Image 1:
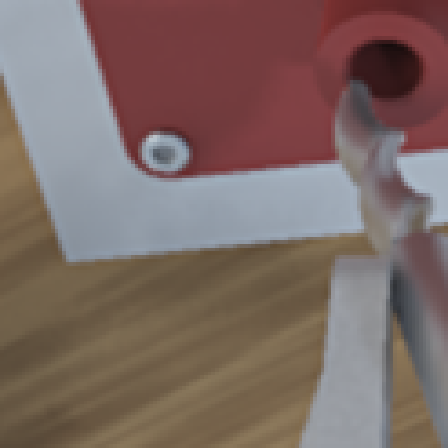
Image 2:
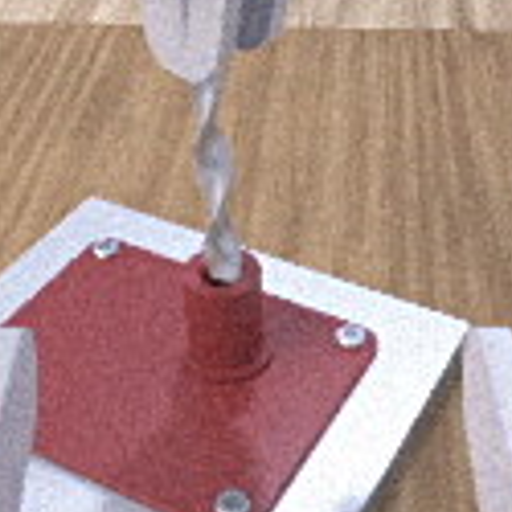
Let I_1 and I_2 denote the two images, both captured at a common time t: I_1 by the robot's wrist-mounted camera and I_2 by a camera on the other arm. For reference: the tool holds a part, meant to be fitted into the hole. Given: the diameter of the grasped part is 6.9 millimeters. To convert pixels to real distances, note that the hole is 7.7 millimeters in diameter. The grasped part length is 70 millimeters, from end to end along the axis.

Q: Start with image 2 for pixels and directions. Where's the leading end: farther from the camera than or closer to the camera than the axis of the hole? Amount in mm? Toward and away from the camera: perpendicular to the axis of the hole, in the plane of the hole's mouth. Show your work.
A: Image 2: leading end at [224, 276], hole at [221, 271]
Image 1: leading end at [357, 111], hole at [385, 73]
Let g be the gap along the axis, d the offset away from image 2's camera, and s the offset to the right in image 2
s ≈ 0.4 mm
In image 2 it looks -0.9 mm out along the axis: 0.77 g + 0.64 d = -0.9
In image 1 it looks 4.2 mm out along the axis: 0.57 g - 0.62 d + 0.55 s = 4.2
Solving: g = 2.4 mm, d = -4.2 mm
=> closer, 4.2 mm
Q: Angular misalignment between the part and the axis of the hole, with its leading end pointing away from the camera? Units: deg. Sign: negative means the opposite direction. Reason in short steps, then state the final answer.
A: If it were straight, the part would be seen about 50° from end-on
It's seen about 70° from end-on
Its rear end leans 70 - 50 = 20° farther from the camera, so its leading end points closer to the camera
=> -20
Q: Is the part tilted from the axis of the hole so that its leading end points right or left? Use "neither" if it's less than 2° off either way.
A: right
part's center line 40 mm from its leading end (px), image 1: [424, 274]
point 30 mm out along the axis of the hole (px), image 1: [366, 262]
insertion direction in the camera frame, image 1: [0.03, -0.52, 0.86]
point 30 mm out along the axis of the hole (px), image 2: [213, 135]
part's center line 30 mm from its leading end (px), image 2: [205, 115]
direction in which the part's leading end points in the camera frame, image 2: [0.10, 0.97, 0.24]
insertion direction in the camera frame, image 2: [0.03, 0.83, 0.55]
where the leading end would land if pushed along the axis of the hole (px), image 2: [224, 285]
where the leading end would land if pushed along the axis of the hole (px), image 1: [358, 98]
